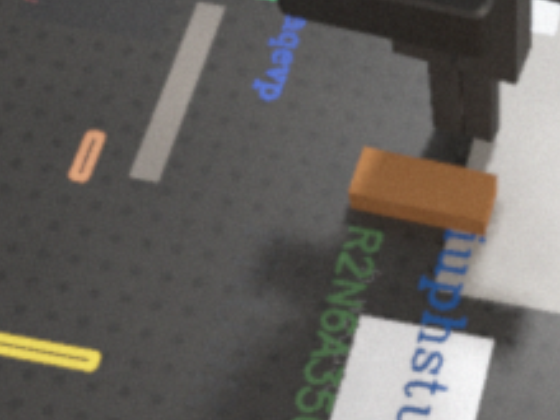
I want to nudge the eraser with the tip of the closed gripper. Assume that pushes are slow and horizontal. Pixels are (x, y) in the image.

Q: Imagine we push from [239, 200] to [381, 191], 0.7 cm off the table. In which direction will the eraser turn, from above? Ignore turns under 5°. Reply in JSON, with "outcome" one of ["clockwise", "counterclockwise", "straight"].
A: {"outcome": "straight"}
